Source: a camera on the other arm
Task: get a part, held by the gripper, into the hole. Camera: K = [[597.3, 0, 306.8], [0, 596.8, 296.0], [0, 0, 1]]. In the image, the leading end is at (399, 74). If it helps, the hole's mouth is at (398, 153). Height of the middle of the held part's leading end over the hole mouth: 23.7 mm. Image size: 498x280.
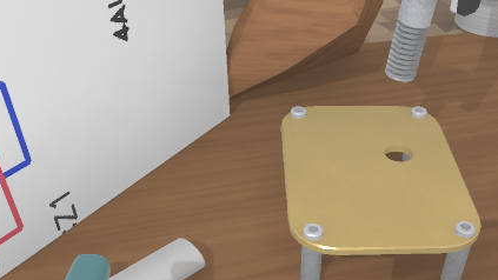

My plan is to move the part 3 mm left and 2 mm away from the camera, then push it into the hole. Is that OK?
Not yet. That move goes the wrong way. Tilt the part's back end 6 degrees left, pivoting on its leading end. Move the part 3 mm right and 2 mm away from the camera. Then slide it straight in.
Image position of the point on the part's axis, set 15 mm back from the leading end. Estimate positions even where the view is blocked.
(415, 14)
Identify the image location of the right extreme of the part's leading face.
(414, 77)
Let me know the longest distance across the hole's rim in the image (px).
29 px
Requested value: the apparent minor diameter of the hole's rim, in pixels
16 px
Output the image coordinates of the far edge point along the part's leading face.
(401, 67)
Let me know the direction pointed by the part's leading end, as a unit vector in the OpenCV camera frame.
[-0.13, 0.66, 0.74]
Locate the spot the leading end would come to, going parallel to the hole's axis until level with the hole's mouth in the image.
(386, 155)
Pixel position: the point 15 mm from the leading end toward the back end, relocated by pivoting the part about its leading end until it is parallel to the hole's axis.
(409, 12)
